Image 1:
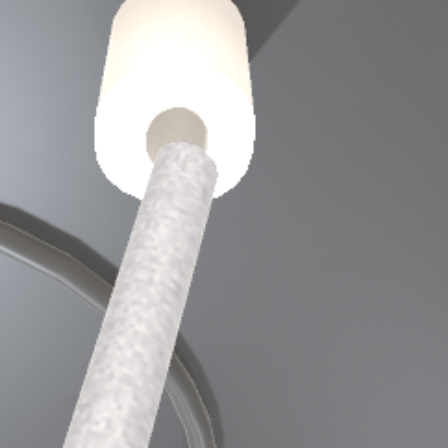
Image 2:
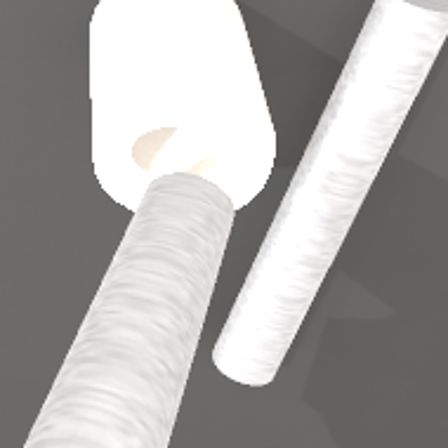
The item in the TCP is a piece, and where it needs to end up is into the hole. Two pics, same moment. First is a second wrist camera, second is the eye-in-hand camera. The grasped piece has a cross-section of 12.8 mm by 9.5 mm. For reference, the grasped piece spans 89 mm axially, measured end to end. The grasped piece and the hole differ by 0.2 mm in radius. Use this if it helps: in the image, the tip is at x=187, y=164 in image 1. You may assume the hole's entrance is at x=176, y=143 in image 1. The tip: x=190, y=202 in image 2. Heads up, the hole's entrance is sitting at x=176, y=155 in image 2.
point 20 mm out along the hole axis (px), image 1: x=174, y=224
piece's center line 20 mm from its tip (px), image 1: x=154, y=278
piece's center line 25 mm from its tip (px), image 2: x=153, y=297
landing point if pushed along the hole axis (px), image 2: x=184, y=165
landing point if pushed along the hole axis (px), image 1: x=187, y=136
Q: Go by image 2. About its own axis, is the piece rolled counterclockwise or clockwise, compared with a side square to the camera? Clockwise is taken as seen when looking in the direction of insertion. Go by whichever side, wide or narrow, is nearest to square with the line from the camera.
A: counterclockwise
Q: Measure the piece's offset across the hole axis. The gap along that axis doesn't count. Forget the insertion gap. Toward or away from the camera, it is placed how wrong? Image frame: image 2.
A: Too far away from the camera
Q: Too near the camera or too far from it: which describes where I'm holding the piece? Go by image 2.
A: Too far from it.
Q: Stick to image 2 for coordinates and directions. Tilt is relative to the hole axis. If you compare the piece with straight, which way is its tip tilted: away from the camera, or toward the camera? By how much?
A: Away from the camera, 16.2 degrees
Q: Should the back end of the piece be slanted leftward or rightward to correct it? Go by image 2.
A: It should be slanted rightward.
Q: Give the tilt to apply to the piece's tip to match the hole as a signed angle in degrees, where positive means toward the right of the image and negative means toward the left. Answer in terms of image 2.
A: -14.1°
